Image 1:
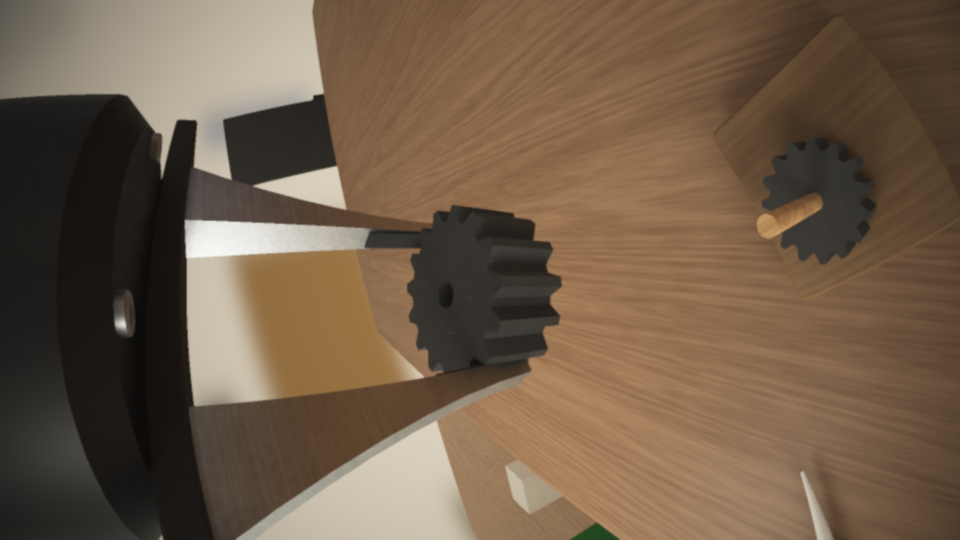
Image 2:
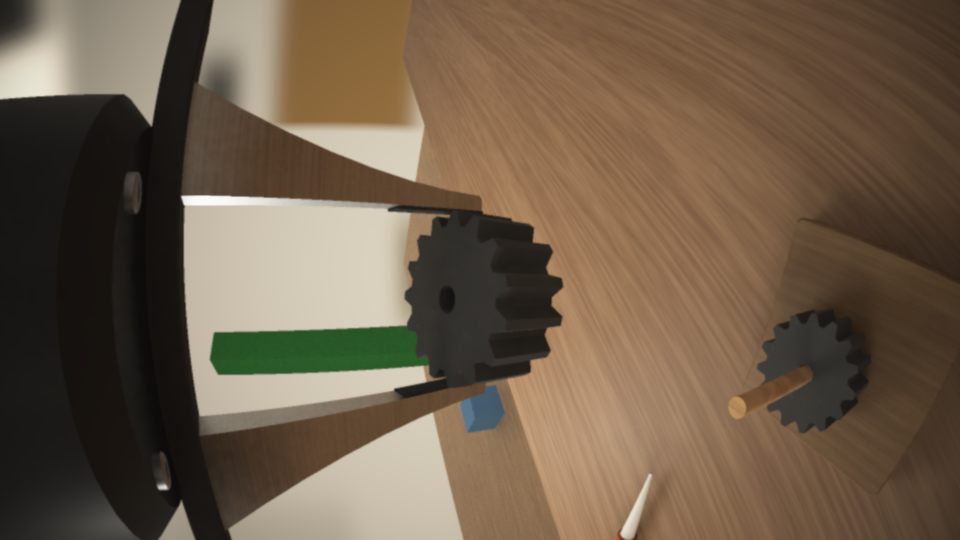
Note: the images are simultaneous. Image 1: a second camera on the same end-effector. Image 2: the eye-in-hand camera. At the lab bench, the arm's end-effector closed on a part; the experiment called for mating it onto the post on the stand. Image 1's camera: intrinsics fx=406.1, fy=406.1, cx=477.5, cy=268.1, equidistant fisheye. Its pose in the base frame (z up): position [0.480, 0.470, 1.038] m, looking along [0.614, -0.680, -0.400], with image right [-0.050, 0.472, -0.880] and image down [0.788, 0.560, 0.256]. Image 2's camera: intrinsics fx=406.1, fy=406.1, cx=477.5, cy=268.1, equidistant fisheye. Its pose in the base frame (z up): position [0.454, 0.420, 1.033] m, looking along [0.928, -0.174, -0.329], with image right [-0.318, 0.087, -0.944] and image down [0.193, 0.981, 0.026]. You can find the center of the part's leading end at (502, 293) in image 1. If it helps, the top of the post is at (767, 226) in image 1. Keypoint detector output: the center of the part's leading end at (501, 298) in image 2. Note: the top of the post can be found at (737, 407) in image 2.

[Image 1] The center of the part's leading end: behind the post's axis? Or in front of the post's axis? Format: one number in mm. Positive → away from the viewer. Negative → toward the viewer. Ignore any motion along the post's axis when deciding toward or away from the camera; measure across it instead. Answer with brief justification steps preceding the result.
Image 1: leading end at (502, 293), post at (767, 226)
Image 2: leading end at (501, 298), post at (737, 407)
Let g be the gap along the axis, d the offset away from image 1's camera, and s the offset downward in image 1
s ≈ -7.3 mm
In image 1 it looks 59.6 mm out along the axis: 0.44 g + 0.9 d + 0.07 s = 59.6
In image 2 it looks 40.3 mm out along the axis: 0.61 g + 0.36 d + 0.7 s = 40.3
Solving: g = 49.2 mm, d = 42.7 mm
Answer: 42.7

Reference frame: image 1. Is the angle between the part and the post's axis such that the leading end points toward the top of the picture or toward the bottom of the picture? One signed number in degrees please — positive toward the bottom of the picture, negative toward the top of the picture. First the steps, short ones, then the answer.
Leading end at (502, 293)
10 mm back along its center line: (467, 294)
If it were straight, that would be at (465, 305)
The difference has a component of 9.5 px toward the top of the picture
At about 4.39 px/mm, that's 9.5 / 4.39 = 2.2 mm
Its back end leans asin(2.2 / 10) = 13° that way, so its leading end points toward the bottom of the picture
Answer: 13

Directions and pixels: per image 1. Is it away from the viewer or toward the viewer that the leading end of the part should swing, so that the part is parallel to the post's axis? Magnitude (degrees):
15° toward
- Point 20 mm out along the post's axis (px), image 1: (728, 245)
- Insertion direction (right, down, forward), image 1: [0.88, -0.26, 0.40]
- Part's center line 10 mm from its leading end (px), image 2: (468, 298)
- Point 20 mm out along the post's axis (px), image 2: (684, 429)
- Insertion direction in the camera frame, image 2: [0.94, -0.03, 0.33]
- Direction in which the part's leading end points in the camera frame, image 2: [0.78, 0.04, 0.62]
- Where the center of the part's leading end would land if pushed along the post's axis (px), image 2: (650, 288)
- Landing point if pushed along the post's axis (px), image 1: (637, 247)

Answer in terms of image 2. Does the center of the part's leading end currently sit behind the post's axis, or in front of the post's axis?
Behind

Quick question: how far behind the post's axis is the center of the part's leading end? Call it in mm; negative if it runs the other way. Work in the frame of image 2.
24.7

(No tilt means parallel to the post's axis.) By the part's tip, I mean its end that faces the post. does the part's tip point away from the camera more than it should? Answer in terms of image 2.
yes

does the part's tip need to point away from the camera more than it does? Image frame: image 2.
no
